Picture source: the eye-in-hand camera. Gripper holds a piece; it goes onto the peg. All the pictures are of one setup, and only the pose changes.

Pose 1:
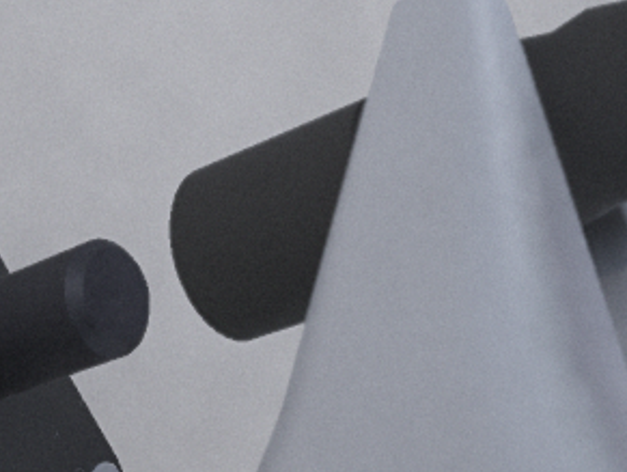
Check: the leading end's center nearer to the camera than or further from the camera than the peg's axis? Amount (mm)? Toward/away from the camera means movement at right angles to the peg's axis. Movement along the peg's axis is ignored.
0.0 mm

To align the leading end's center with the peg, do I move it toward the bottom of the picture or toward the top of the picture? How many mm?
0.0 mm

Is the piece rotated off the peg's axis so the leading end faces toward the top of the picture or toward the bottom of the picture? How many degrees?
0.0 degrees

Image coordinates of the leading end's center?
(225, 252)

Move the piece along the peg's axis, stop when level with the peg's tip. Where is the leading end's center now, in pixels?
(117, 293)

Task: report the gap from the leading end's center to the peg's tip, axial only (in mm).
14.0

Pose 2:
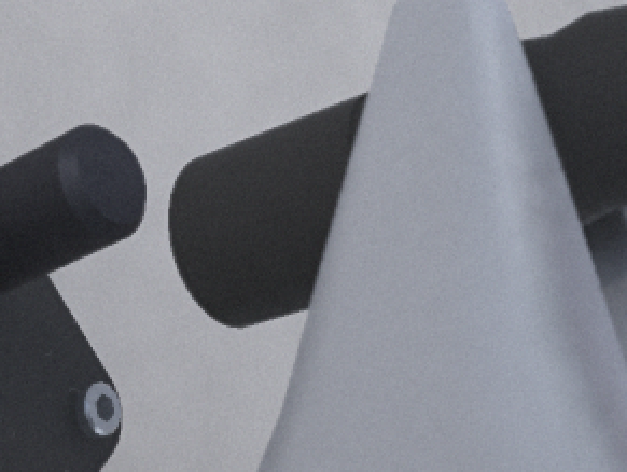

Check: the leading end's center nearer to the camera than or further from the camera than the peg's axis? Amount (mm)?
2.8 mm further

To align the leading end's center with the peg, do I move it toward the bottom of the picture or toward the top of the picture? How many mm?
10.0 mm up

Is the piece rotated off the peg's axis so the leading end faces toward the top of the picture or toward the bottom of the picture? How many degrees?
3.8 degrees up

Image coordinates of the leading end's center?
(224, 239)

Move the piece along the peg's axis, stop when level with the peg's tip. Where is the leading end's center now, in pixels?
(169, 263)

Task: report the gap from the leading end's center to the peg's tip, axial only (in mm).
7.0

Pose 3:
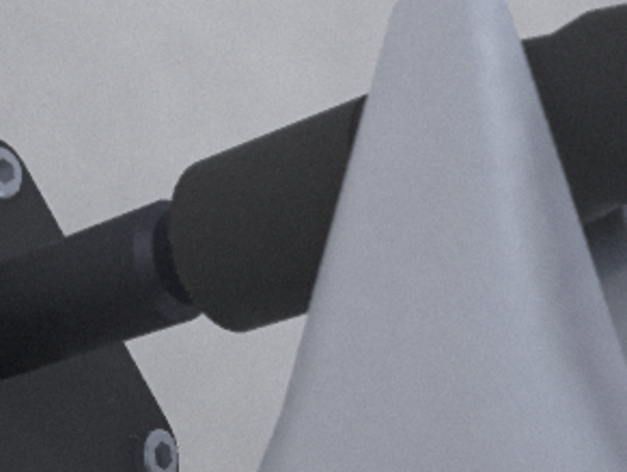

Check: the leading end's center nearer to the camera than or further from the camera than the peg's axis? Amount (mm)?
0.3 mm further

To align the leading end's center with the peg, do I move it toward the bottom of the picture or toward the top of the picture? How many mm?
0.2 mm up

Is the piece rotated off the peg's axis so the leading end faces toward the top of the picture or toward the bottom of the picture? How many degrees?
0.0 degrees

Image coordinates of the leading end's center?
(225, 244)

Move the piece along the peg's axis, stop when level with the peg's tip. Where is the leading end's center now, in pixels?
(187, 257)

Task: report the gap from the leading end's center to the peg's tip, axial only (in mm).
4.7

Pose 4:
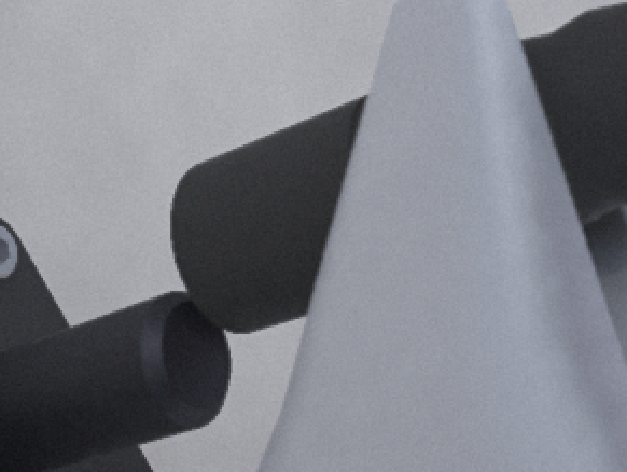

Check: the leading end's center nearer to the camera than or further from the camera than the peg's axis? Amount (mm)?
5.7 mm further

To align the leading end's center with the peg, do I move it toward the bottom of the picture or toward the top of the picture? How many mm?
8.3 mm down

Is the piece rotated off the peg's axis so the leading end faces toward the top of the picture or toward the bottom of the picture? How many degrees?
0.6 degrees up

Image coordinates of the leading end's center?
(226, 245)

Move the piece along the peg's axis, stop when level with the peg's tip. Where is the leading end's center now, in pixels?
(209, 252)

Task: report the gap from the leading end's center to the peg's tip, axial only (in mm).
2.2

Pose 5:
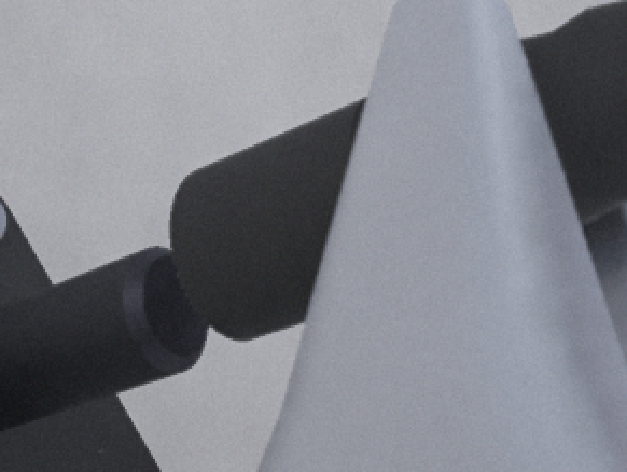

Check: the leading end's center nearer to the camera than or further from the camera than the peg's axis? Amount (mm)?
2.0 mm further

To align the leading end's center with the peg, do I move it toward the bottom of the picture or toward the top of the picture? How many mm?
2.9 mm down

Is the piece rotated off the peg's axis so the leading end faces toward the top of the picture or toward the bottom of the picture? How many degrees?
0.0 degrees

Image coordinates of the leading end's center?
(225, 252)

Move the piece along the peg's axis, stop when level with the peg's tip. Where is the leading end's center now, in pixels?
(180, 269)

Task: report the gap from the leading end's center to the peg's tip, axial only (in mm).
5.6

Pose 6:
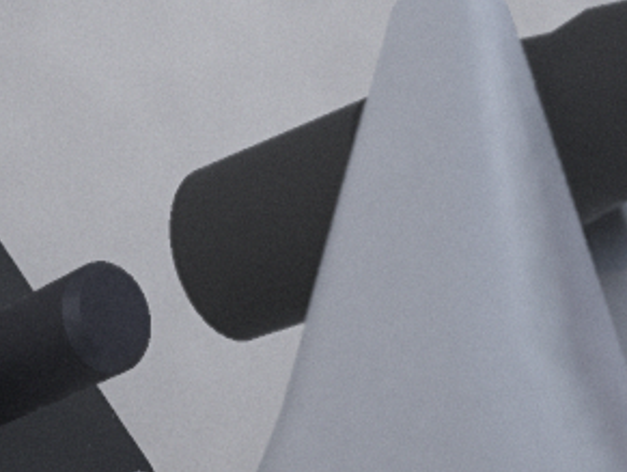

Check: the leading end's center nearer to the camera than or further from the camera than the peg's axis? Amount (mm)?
2.7 mm nearer

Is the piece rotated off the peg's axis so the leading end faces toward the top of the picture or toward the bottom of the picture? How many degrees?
4.0 degrees up

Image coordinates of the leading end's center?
(225, 252)

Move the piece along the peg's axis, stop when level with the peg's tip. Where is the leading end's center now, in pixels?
(95, 315)

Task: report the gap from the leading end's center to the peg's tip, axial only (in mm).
19.2
